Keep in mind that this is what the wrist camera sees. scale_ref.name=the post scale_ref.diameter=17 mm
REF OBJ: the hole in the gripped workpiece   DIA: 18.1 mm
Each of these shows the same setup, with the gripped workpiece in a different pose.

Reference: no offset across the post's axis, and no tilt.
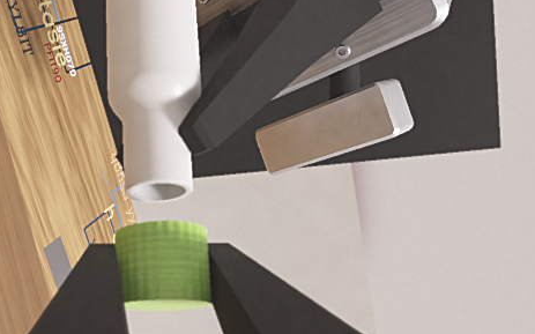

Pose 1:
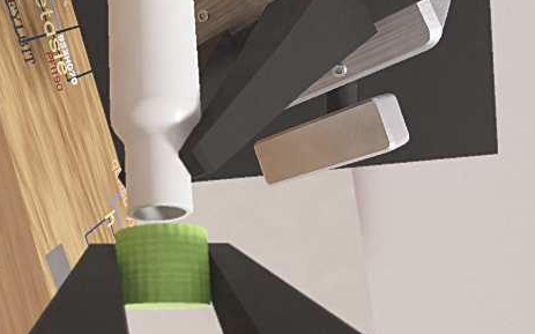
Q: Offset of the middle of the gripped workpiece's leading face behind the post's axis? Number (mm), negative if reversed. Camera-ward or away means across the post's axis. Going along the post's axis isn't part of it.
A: -5.9
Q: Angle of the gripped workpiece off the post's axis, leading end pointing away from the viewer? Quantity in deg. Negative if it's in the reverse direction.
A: -2.1
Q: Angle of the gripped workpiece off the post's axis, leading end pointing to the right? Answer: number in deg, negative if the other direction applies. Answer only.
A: 0.4
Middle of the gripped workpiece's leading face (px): (160, 233)
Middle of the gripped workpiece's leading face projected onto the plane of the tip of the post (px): (159, 207)

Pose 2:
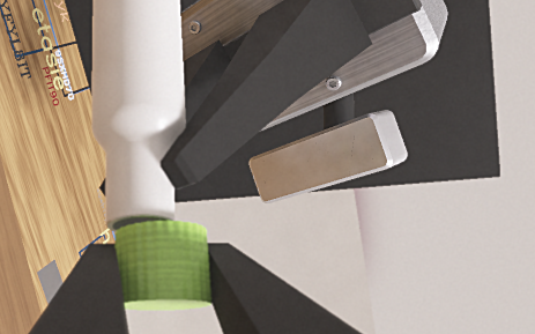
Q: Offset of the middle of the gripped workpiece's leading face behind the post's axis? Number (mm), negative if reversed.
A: 0.8
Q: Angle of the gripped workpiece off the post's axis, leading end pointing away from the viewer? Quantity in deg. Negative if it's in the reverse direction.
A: -2.2
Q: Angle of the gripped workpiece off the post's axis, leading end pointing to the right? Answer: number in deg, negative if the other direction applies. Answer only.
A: -0.7
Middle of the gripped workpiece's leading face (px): (160, 232)
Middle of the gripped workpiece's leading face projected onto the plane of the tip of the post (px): (159, 226)

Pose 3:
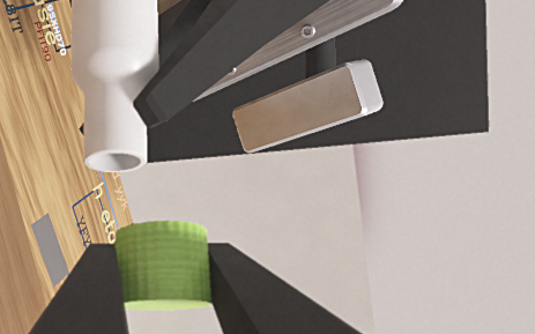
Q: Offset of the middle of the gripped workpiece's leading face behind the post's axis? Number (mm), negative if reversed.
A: -5.3
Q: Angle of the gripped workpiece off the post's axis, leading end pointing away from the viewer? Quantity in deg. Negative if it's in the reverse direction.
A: 1.8
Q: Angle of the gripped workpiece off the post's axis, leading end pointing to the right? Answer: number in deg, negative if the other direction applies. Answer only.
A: -0.9
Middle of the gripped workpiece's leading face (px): (160, 232)
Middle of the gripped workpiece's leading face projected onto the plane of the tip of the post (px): (158, 154)

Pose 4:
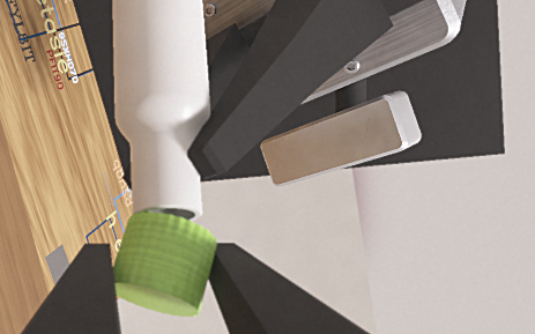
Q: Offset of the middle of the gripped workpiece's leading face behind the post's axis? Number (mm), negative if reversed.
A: 1.5
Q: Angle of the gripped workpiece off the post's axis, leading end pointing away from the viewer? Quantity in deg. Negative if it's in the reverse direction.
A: 7.0
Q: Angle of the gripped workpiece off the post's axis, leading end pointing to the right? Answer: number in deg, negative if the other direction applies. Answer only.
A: 17.3
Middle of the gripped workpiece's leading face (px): (171, 232)
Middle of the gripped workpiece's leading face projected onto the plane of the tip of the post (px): (171, 217)

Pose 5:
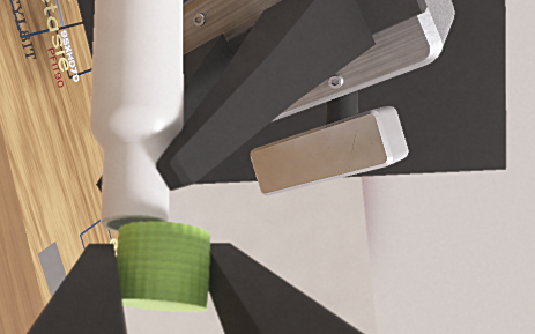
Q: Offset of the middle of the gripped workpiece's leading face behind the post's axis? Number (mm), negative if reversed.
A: -1.5
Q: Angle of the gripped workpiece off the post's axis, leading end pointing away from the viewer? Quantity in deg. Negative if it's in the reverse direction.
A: -0.3
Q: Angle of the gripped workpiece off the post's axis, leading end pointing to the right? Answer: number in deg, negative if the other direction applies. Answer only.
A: 3.4
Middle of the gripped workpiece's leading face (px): (164, 233)
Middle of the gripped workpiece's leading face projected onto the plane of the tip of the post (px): (164, 224)

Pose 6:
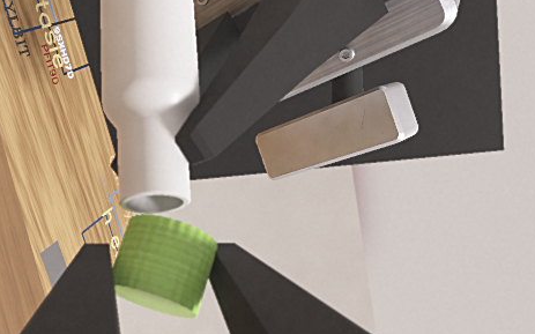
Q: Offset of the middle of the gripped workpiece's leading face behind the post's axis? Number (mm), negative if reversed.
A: 5.9
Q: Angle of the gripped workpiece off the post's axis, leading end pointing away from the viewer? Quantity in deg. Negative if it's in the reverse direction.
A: 3.6
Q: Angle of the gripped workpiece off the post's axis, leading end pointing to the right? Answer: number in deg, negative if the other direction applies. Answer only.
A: 19.3
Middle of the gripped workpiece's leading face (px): (172, 233)
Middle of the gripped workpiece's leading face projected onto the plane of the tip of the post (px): (171, 210)

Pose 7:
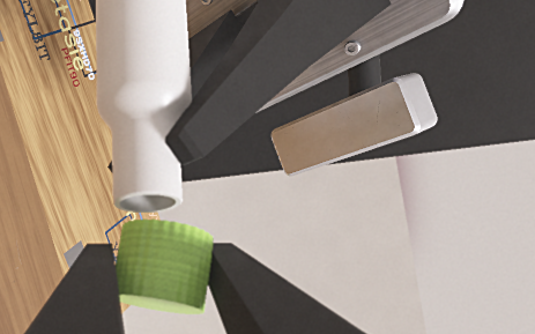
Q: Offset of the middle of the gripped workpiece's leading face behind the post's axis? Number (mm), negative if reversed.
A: 2.4
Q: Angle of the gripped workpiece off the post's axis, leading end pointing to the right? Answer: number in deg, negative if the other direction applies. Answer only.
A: 10.7
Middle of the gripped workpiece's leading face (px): (167, 233)
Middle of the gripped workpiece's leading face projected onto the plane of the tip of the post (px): (165, 205)
